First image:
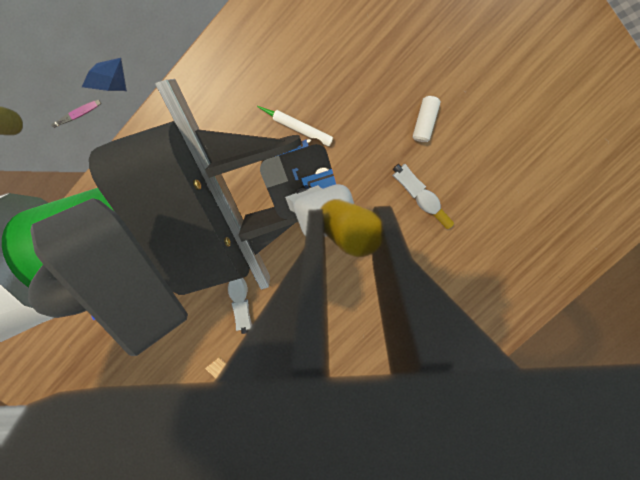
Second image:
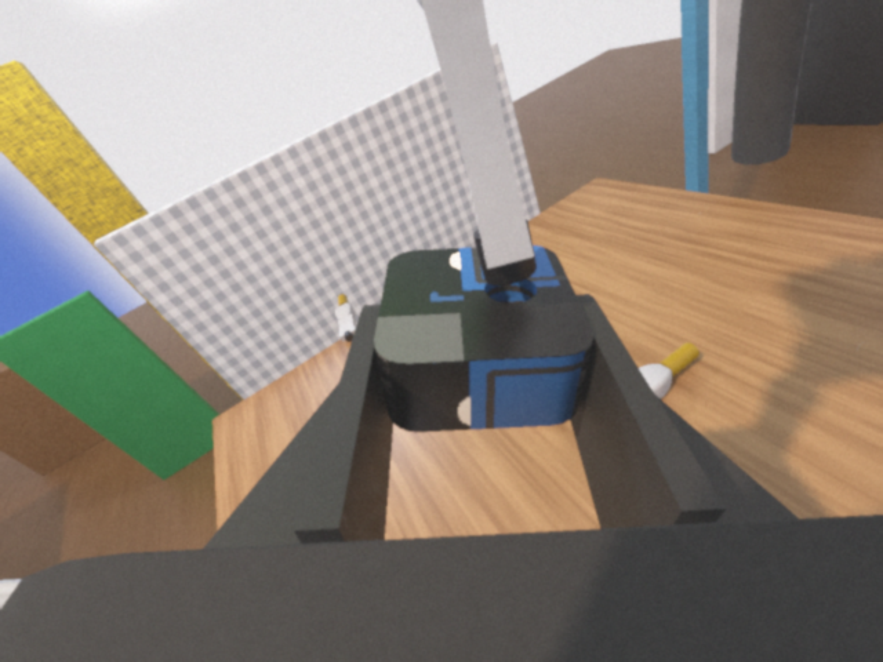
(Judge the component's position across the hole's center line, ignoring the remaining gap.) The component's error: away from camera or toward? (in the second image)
Toward the camera.

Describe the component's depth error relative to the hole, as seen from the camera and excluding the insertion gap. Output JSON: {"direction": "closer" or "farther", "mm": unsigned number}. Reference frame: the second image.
{"direction": "closer", "mm": 2.1}

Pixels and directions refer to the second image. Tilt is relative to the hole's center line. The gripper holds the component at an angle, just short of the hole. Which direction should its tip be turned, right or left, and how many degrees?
Left, 15 degrees

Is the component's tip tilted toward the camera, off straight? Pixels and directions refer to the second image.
Yes.

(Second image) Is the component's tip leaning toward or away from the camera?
It's leaning toward the camera.

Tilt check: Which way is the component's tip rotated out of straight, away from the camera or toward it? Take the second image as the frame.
The tip is rotated 8° toward the camera.
